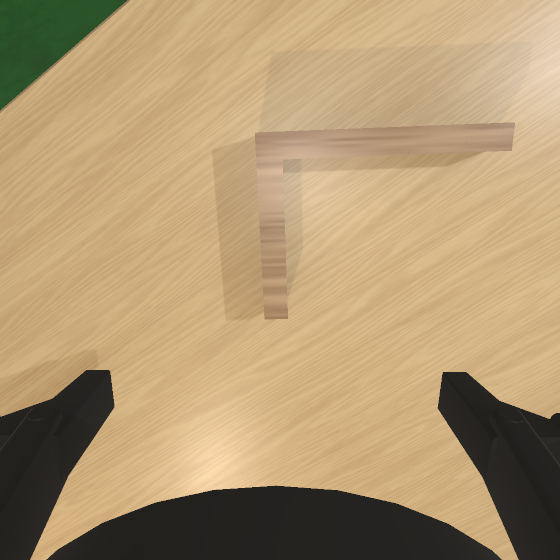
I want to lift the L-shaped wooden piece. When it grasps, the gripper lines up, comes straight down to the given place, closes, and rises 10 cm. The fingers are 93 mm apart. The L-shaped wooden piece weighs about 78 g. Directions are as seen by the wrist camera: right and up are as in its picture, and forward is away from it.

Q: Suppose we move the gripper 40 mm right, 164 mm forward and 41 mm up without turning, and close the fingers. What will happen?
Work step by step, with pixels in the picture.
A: Open fingertips: [268, 265] and [403, 266]
Their height above the table: 13 mm
Way in: a finger hits the L-shaped wooden piece at [262, 281].
Answer: A finger hits the L-shaped wooden piece on the way in.
